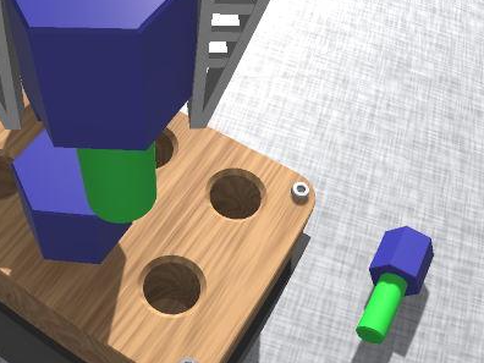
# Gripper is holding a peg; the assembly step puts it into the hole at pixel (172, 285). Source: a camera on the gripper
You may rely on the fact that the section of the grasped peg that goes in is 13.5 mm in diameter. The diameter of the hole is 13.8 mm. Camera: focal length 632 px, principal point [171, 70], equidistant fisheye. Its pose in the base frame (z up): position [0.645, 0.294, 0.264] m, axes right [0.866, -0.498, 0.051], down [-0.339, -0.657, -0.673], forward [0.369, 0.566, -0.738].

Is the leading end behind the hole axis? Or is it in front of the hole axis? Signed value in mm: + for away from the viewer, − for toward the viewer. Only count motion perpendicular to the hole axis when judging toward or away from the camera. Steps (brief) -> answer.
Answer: Leading end at [121, 195], hole at [172, 285]
Gap along the axis ≈ 36.3 mm
Pushed straight in, it lands at [124, 272]
Its miss has a component of 11.1 px away from the viewer
Scale that way ≈ 3.78 px/mm
Offset = 11.1 / 3.78 = 2.9 mm
Answer: 2.9
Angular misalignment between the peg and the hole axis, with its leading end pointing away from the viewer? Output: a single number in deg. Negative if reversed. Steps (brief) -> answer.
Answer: If it were straight, the peg would be seen about 31° from end-on
It's seen about 33° from end-on
Its top leans 33 - 31 = 2° away from the viewer, so its leading end points toward the viewer
Answer: -2
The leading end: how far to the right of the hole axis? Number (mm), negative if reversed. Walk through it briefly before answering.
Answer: Leading end at [121, 195], hole at [172, 285]
Gap along the axis ≈ 36.3 mm
Pushed straight in, it lands at [124, 272]
Its miss has a component of 48.7 px to the left
Scale that way ≈ 4.2 px/mm
Offset = 48.7 / 4.2 = 11.6 mm
Answer: -11.6
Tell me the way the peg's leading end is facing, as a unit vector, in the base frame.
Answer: [0.04, -0.05, -1.00]
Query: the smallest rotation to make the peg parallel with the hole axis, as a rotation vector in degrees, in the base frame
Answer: [3, 2, 0]
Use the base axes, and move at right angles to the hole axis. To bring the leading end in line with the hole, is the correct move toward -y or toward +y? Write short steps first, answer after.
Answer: Move to the right ≈ 11.6 mm, along [0.85, -0.52, 0.00]
Move away from the viewer ≈ -2.9 mm, along [0.52, 0.85, 0.00]
y: 11.6 × -0.52 + -2.9 × 0.85 = -8.5 mm
Answer: -y
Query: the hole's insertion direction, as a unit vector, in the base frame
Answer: [0.00, 0.00, -1.00]
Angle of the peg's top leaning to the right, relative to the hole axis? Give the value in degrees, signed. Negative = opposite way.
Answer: -3
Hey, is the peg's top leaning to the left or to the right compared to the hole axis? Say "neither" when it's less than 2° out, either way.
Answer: left
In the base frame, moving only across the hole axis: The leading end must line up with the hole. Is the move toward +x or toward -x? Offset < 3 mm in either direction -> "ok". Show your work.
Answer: Move to the right ≈ 11.6 mm, along [0.85, -0.52, 0.00]
Move away from the viewer ≈ -2.9 mm, along [0.52, 0.85, 0.00]
x: 11.6 × 0.85 + -2.9 × 0.52 = 8.4 mm
Answer: +x
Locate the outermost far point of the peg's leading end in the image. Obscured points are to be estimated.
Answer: [124, 170]
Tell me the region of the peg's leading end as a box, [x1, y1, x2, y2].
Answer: [91, 170, 152, 221]
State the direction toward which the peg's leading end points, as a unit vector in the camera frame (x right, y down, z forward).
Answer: [0.01, 0.69, 0.72]
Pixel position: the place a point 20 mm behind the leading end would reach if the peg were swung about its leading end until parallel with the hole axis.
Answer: [120, 132]
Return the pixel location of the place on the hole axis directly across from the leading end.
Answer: [182, 211]
